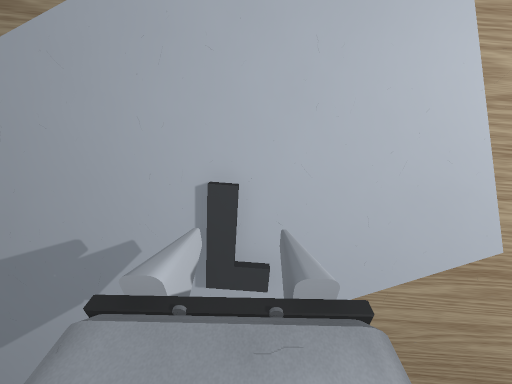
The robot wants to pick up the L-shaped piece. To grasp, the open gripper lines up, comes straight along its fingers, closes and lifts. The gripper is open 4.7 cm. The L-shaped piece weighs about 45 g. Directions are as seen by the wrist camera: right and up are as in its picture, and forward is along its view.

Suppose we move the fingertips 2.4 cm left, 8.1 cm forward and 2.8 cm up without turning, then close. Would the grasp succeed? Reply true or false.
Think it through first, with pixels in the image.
Open fingertips: (199, 190) and (246, 191)
Their height above the table: 0.8 cm
Way in: clear.
The fingers overlap it by 0.5 cm from their tips.
Width at the pads: 3.0 cm
Once gripped, the pads press on it head-on.
Weight: about 45 g
Center of mass: (229, 248)
The pads can hold that.
Answer: true

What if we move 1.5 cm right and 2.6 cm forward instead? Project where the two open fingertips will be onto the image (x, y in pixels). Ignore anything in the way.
(231, 228) and (296, 229)

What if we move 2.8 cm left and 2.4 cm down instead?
(153, 277) and (232, 279)
